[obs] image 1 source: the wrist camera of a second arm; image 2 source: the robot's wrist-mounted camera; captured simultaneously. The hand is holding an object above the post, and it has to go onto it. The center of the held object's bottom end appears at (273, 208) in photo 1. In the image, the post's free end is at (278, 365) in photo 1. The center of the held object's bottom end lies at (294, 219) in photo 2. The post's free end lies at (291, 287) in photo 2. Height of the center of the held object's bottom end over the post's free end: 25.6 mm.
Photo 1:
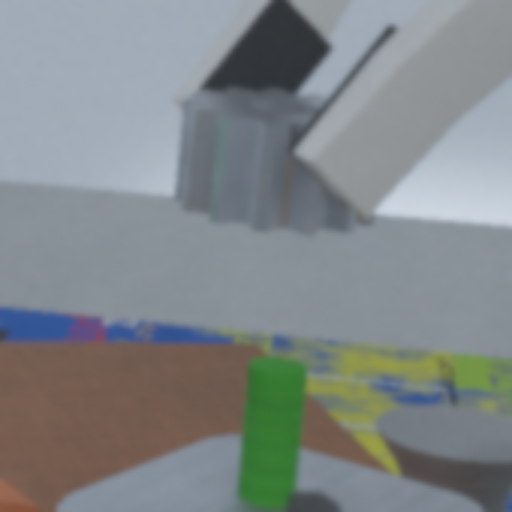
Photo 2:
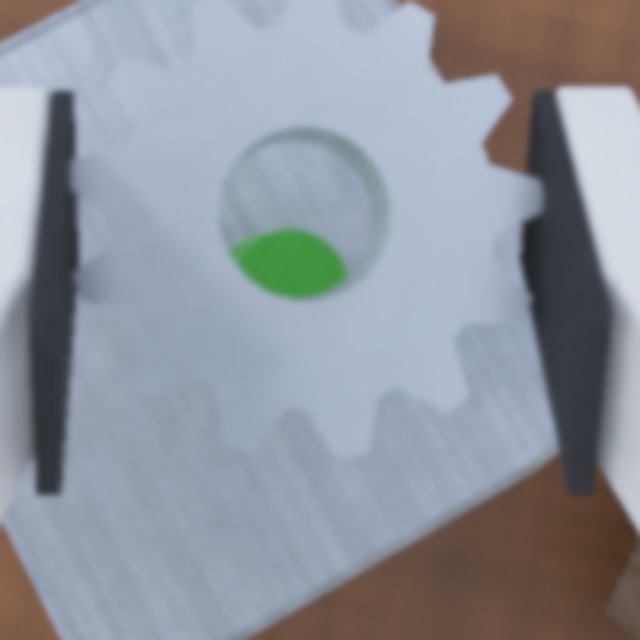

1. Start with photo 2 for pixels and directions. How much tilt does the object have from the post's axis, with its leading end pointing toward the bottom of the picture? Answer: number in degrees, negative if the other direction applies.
0

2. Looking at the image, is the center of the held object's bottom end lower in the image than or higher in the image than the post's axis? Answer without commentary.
higher

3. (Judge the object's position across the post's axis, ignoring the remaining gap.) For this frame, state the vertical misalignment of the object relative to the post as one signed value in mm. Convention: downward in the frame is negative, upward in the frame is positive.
+4.7 mm
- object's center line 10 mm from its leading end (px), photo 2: (301, 215)
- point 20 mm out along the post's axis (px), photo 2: (319, 288)
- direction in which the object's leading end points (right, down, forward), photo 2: [0.00, 0.20, 0.98]
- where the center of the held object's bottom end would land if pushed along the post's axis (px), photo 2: (262, 227)
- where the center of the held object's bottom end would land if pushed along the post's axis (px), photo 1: (258, 371)
